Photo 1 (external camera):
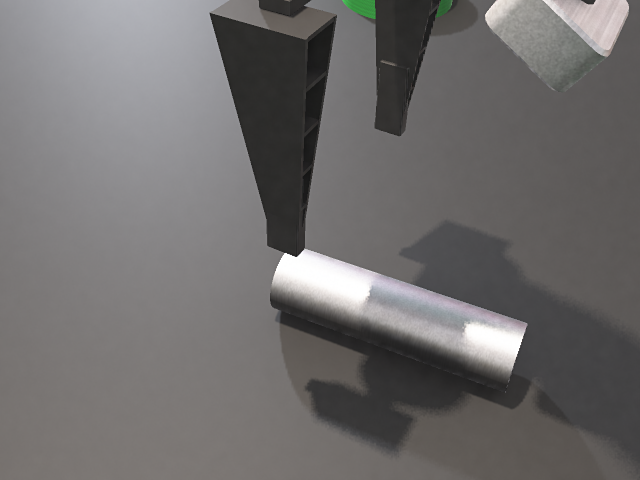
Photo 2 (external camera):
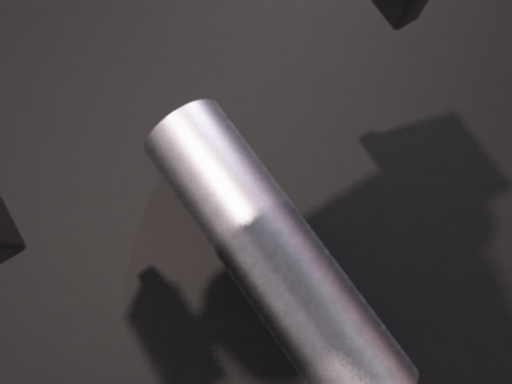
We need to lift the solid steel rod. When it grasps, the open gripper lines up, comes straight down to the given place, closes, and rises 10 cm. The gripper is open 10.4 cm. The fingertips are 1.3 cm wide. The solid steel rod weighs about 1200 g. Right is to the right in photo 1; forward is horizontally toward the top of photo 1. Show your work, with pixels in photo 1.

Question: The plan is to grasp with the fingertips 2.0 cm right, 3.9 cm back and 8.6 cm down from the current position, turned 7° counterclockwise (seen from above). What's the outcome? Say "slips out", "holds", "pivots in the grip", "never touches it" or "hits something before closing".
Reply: Open fingertips: (339, 433) and (401, 292)
Their height above the table: 1.0 cm
Way in: clear.
The fingers overlap it by 2.8 cm from their tips.
Width at the pads: 3.7 cm
Once gripped, the pads press on it head-on.
Weight: about 1200 g
Center of mass: (395, 315), 0.4 cm horizontally from the middle of where it's gripped
The pads can hold that.
Answer: holds
